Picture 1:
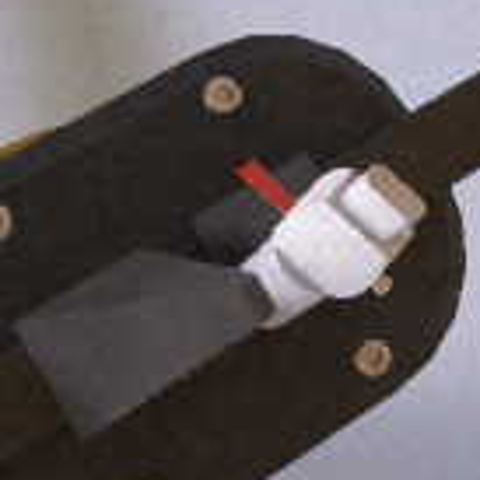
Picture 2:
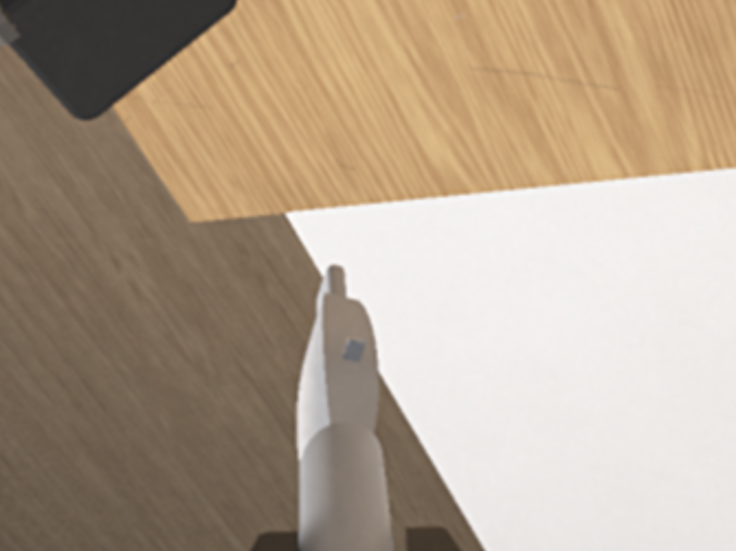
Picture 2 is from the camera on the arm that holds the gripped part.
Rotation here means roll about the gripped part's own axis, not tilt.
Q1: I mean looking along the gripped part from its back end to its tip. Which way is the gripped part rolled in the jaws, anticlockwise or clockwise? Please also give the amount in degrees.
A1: clockwise, 16.8 degrees
